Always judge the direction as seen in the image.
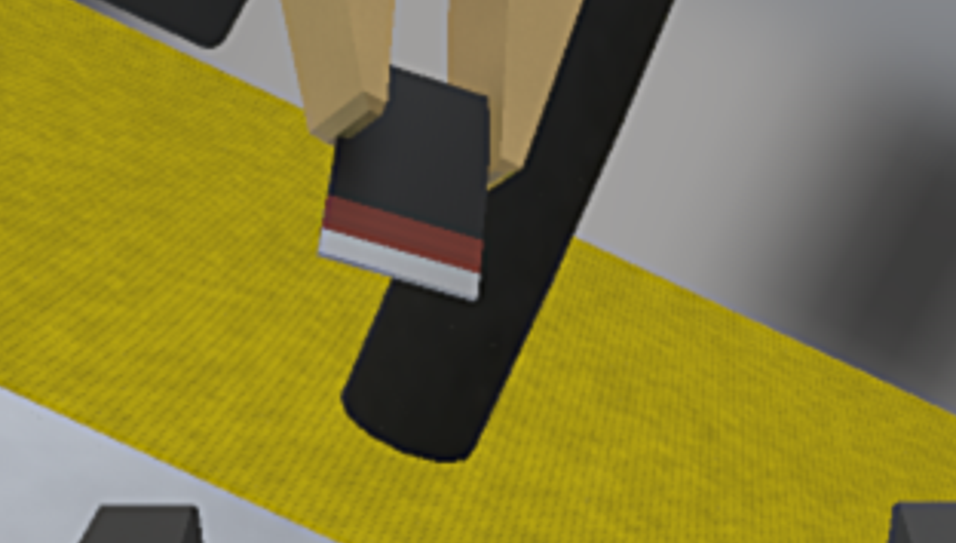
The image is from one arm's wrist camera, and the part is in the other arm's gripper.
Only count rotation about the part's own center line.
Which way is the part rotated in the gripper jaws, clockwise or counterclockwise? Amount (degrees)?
counterclockwise, 18°
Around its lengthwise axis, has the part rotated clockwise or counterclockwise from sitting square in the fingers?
counterclockwise
